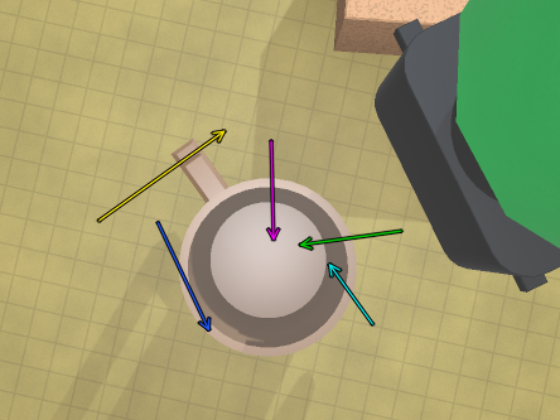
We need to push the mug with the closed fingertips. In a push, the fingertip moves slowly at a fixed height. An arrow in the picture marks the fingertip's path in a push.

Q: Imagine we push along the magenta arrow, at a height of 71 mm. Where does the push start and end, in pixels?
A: From (271, 140) to (273, 239)

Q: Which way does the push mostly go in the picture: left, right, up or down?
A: down

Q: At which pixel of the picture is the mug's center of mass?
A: (260, 251)

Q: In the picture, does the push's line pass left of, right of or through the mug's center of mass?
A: Right of it

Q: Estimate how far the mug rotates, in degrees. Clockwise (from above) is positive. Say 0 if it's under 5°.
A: 12
